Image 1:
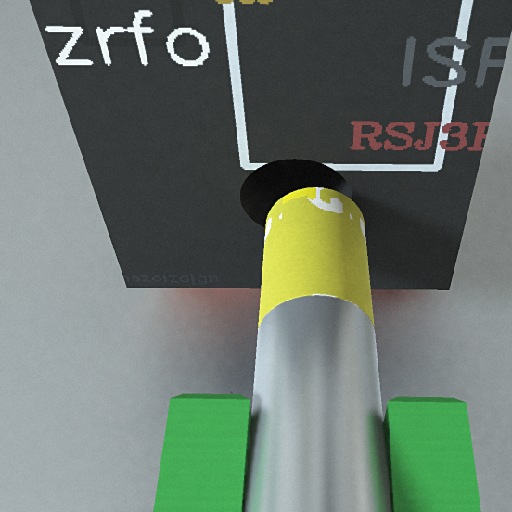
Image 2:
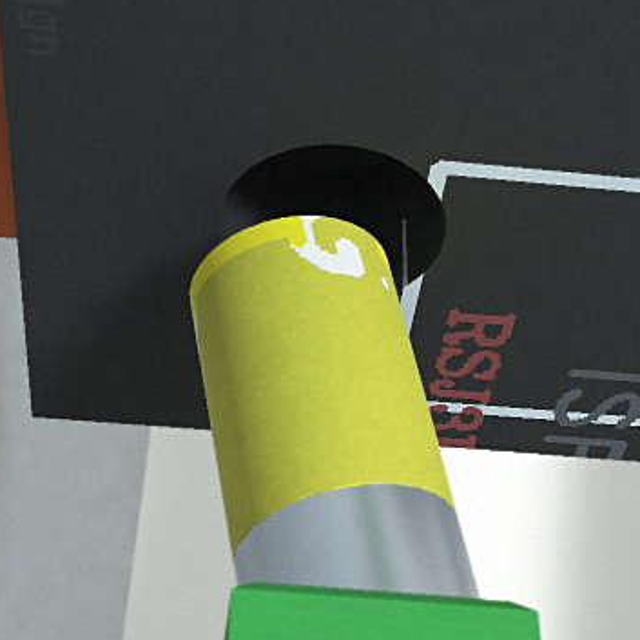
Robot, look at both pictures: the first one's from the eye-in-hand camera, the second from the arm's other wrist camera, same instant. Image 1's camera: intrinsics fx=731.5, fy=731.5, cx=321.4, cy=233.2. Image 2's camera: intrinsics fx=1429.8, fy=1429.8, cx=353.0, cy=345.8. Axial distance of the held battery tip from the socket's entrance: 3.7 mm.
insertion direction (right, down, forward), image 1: [0.00, -0.77, 0.64]
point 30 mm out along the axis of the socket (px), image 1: (291,338)
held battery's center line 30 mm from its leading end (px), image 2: (352,569)
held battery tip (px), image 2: (289,282)
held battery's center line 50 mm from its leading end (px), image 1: (317,460)
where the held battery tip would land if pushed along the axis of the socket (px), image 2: (290,252)
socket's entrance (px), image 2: (332,229)
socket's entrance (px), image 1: (296,199)
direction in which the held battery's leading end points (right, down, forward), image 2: [-0.19, -0.78, 0.59]
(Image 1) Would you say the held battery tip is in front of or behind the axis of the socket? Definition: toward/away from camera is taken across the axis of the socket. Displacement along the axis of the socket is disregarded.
behind
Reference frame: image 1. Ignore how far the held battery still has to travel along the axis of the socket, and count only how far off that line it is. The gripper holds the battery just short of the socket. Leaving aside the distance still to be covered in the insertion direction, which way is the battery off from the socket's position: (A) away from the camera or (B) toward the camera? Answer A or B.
A
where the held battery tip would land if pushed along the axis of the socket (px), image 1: (315,211)
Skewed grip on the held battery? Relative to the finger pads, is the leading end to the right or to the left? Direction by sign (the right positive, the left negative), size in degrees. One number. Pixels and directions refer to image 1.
-1
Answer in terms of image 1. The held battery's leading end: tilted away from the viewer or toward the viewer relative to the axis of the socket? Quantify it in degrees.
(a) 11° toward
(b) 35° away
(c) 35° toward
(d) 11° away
d
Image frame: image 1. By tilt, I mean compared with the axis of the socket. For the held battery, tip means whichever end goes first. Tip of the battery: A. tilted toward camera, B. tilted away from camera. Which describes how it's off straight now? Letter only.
B
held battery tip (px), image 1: (315,226)
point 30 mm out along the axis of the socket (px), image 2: (327,506)
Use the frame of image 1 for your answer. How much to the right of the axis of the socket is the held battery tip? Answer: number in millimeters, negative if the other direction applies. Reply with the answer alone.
+3.6
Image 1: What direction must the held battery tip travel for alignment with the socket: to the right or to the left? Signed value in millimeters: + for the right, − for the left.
-3.6
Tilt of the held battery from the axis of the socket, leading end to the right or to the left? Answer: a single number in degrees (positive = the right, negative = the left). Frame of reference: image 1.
-1
